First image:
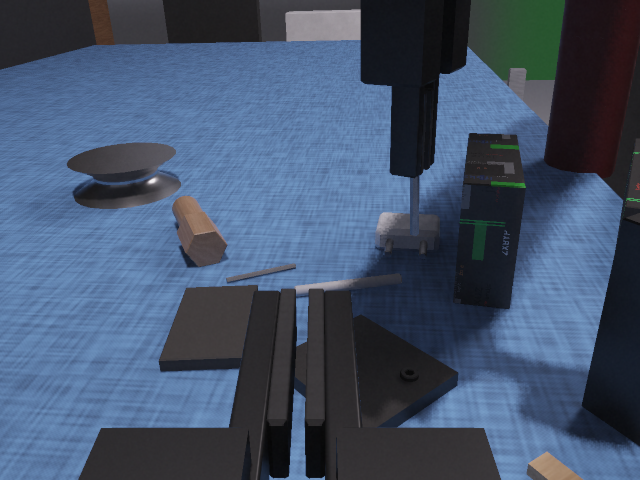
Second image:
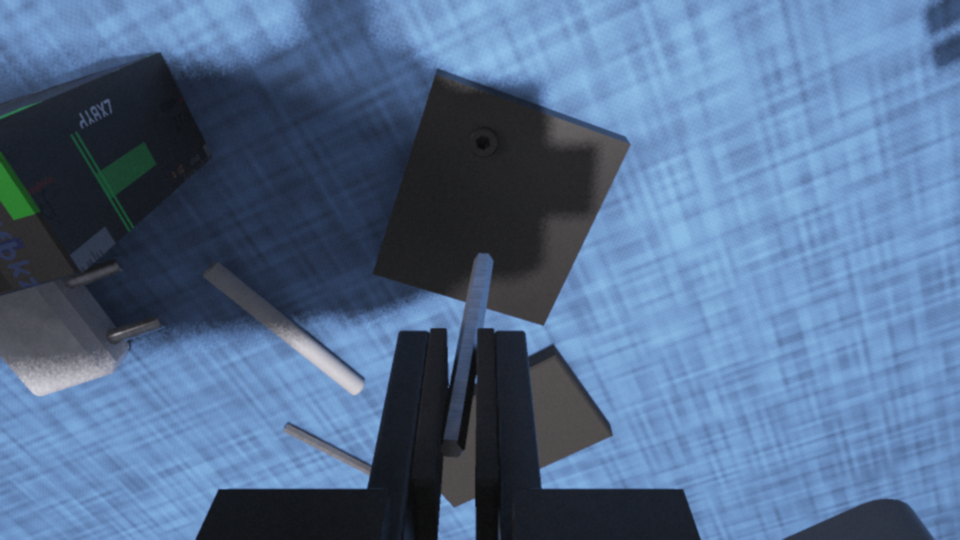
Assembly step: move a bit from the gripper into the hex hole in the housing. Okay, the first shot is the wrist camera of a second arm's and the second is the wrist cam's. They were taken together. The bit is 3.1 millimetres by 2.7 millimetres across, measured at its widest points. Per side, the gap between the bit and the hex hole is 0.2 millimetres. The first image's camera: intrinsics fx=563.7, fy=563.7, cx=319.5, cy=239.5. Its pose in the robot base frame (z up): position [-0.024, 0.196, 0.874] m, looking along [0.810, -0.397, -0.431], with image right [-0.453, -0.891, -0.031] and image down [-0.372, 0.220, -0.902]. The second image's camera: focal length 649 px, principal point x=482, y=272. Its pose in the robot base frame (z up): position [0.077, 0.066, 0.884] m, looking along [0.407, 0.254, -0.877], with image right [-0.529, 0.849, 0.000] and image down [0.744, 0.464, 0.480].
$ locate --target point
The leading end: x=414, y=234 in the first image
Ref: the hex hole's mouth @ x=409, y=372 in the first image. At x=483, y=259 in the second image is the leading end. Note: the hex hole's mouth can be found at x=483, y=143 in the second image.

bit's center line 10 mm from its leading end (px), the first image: x=414, y=206
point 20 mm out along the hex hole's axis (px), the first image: x=411, y=328
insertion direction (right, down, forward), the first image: [0.03, 0.90, 0.43]
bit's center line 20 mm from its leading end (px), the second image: x=469, y=339
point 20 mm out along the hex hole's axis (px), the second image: x=483, y=172
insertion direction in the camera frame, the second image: [0.00, -0.48, 0.88]
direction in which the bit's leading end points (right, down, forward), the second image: [0.09, -0.54, 0.83]
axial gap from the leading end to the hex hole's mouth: 58.2 mm
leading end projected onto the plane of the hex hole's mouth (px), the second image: x=483, y=146
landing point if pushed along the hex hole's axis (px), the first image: x=408, y=371

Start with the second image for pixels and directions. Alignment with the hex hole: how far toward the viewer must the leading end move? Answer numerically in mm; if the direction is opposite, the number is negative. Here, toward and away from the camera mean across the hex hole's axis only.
0.6

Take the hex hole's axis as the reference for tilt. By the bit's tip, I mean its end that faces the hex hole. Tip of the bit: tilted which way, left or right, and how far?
5° to the right

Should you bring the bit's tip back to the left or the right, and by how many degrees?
The left, 5°

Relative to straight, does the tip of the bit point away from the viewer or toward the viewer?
toward

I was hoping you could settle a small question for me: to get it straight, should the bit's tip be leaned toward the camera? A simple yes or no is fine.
No

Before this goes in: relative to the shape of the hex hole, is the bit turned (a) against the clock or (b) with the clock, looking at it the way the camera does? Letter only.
a
